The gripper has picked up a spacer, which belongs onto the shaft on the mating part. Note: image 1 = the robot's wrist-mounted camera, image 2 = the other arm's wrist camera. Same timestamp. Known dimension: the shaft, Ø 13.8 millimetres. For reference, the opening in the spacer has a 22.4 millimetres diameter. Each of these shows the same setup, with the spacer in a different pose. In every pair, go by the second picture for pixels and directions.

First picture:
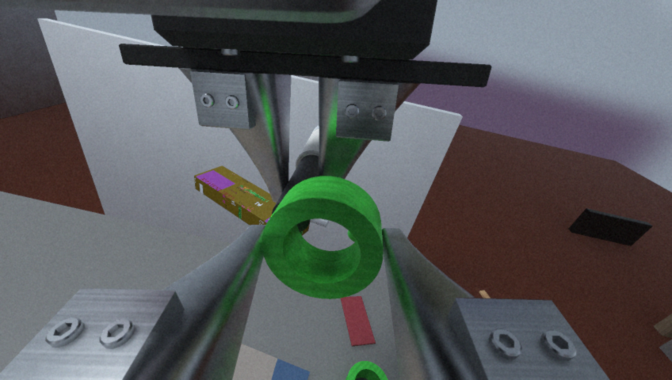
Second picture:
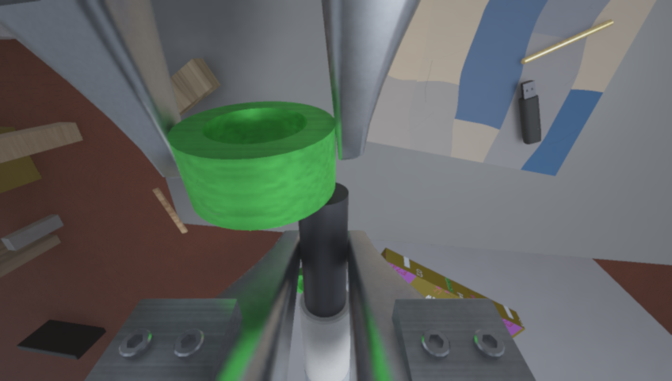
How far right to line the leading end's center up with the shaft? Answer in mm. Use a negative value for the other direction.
14
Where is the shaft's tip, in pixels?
(322, 192)
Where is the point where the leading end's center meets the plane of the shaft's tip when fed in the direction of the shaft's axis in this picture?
(268, 194)
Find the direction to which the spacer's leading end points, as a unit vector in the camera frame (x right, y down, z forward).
[0.00, 0.83, 0.56]
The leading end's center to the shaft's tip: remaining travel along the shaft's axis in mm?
3 mm

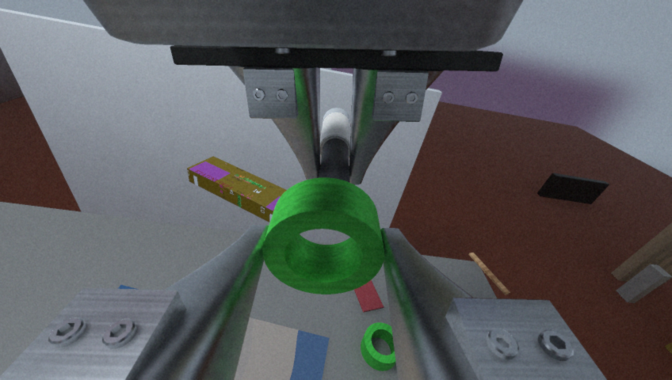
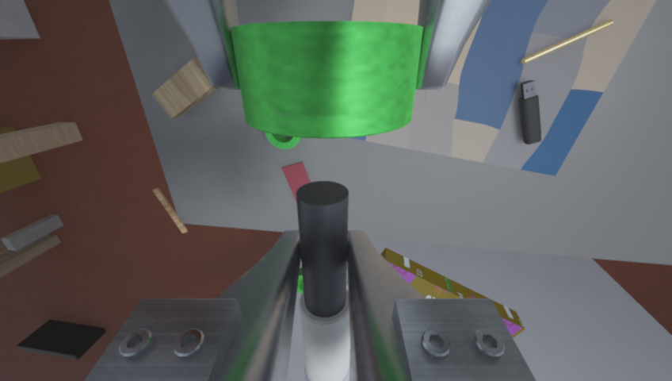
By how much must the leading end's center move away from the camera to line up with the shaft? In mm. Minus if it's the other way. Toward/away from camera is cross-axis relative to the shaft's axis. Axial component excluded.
3
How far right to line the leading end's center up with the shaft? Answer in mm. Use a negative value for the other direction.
-2
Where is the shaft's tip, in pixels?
(322, 192)
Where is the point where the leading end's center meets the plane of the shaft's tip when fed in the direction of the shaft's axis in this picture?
(330, 198)
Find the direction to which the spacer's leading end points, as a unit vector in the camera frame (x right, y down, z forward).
[0.00, 0.89, 0.46]
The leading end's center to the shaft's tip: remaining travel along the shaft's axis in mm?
20 mm

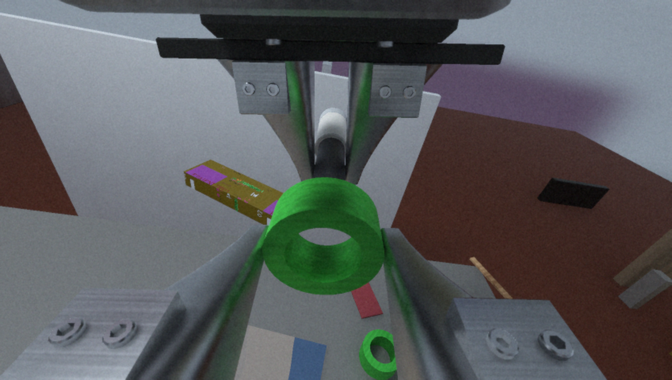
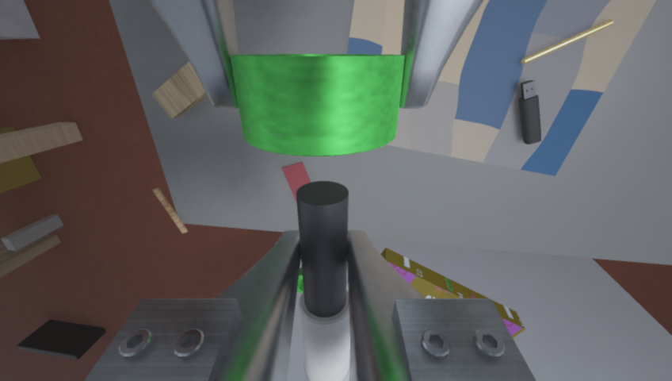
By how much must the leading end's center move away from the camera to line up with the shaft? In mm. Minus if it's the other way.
0
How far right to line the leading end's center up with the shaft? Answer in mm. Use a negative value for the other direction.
0
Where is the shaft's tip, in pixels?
(322, 192)
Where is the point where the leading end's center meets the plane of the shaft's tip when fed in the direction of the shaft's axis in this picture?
(322, 192)
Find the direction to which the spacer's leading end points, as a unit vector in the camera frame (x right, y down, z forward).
[0.00, 0.89, 0.46]
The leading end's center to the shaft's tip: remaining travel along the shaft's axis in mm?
16 mm

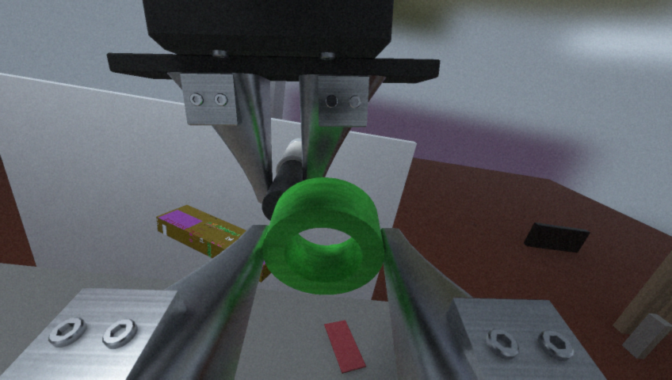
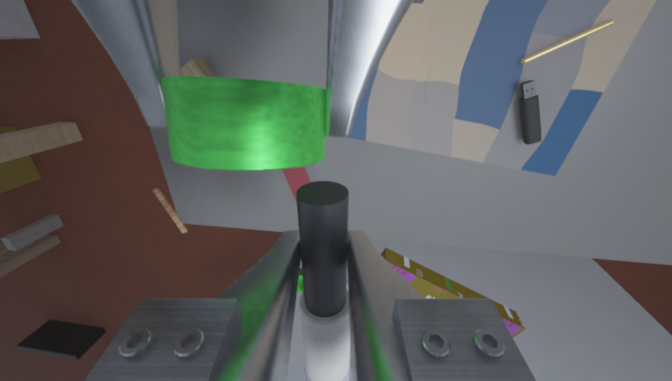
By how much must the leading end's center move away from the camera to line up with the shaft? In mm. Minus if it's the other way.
-3
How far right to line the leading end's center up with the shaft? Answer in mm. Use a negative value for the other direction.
16
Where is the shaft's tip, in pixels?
(322, 192)
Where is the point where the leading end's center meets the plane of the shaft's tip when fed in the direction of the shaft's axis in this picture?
(259, 191)
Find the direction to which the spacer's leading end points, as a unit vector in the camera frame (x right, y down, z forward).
[-0.05, 0.96, 0.28]
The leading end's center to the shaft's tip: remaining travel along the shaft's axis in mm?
10 mm
